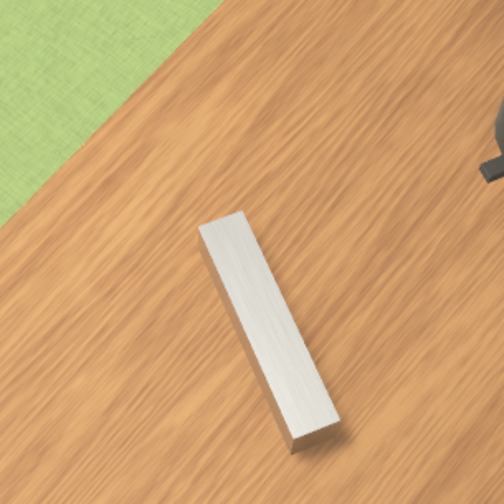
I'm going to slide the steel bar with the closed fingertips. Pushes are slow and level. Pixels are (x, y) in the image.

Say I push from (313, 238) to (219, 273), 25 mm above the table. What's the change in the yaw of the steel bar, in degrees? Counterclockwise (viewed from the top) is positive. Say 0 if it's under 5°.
24
